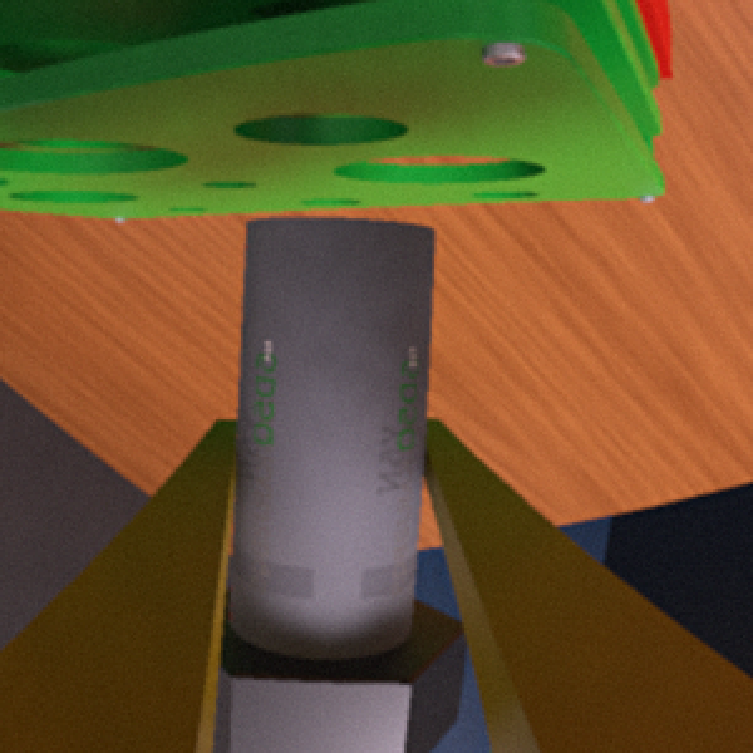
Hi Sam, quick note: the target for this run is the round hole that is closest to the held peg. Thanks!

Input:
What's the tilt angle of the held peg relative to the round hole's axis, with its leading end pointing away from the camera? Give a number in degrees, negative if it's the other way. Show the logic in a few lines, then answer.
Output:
Leading end at (340, 227)
50 mm back along its center line: (320, 621)
If it were straight, that would be at (337, 617)
The difference has a component of 5.2 px closer to the camera
At about 3.11 px/mm, that's 5.2 / 3.11 = 1.7 mm
Its back end leans asin(1.7 / 50) = 2° that way, so its leading end points farther from the camera
Answer: +2
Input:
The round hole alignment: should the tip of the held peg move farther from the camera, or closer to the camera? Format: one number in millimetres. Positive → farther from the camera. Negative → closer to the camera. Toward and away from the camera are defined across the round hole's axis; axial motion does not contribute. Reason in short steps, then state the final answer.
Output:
Leading end at (340, 227), round hole at (321, 131)
Gap along the axis ≈ 14.9 mm
Pushed straight in, it lands at (340, 107)
Its miss has a component of 23.7 px closer to the camera
Scale that way ≈ 1.42 px/mm
Offset = 23.7 / 1.42 = 16.7 mm
Answer: +16.7
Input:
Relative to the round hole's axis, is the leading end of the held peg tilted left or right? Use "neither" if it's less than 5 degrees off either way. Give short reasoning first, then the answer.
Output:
Leading end at (340, 227)
50 mm back along its center line: (320, 621)
If it were straight, that would be at (337, 617)
The difference has a component of 16.8 px left
At about 7.8 px/mm, that's 16.8 / 7.8 = 2.2 mm
Its back end leans asin(2.2 / 50) = 3° that way, so its leading end points right
Answer: neither
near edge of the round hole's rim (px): (319, 113)
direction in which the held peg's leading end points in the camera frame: [0.05, -1.00, 0.05]
